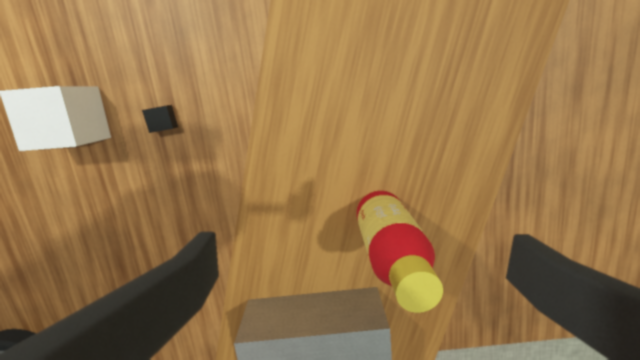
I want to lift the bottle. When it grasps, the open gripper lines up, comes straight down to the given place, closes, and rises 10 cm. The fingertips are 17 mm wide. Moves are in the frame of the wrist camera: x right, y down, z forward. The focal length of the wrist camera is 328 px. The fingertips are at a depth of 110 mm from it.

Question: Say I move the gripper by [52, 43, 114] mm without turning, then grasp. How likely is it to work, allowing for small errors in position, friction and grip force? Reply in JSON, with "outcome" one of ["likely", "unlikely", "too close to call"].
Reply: {"outcome": "too close to call"}

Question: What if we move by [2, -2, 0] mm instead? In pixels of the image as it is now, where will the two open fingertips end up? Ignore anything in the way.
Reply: [222, 249] and [513, 251]

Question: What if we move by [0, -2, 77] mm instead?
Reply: [259, 220] and [431, 222]

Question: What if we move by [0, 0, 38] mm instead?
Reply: [244, 235] and [460, 237]

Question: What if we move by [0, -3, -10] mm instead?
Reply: [206, 253] and [529, 255]

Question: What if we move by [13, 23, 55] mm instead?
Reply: [277, 276] and [471, 277]

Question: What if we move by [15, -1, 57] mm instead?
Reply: [282, 227] and [474, 229]

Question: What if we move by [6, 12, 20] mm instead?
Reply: [247, 273] and [494, 274]
